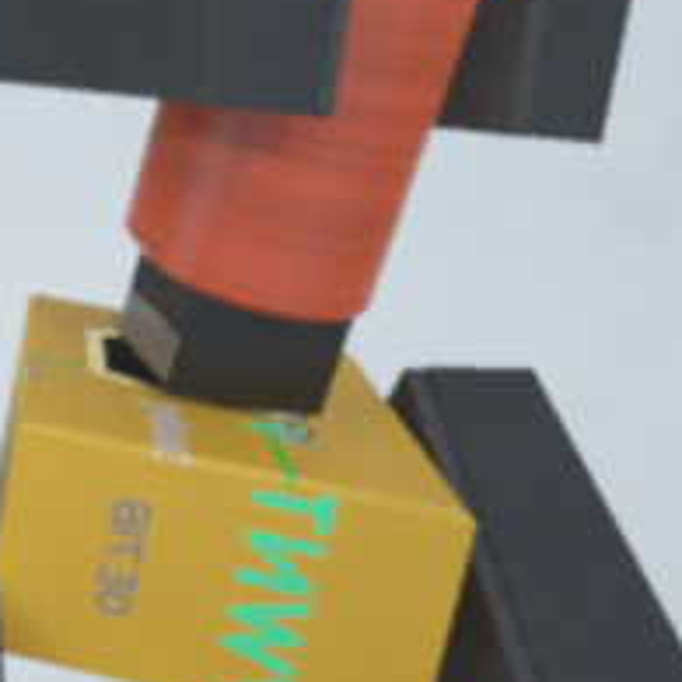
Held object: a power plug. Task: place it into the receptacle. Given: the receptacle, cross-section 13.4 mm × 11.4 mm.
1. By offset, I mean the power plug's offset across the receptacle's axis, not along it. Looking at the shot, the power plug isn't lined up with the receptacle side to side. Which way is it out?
Right
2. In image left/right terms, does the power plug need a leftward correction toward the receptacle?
Yes
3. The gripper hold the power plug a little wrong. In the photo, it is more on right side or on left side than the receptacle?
Right side
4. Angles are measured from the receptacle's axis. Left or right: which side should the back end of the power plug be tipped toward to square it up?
Left
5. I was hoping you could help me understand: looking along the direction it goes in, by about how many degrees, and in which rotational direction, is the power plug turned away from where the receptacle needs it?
21° counterclockwise
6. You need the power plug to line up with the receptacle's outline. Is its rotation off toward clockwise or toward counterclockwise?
It's off toward counterclockwise.
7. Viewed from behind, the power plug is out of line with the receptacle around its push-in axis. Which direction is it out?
Counterclockwise
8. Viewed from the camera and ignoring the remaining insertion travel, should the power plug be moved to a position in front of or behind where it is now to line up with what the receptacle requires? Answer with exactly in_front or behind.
behind
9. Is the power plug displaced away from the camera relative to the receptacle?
No
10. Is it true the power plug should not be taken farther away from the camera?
No
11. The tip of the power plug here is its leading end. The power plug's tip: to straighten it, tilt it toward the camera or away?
Toward, by 5°.
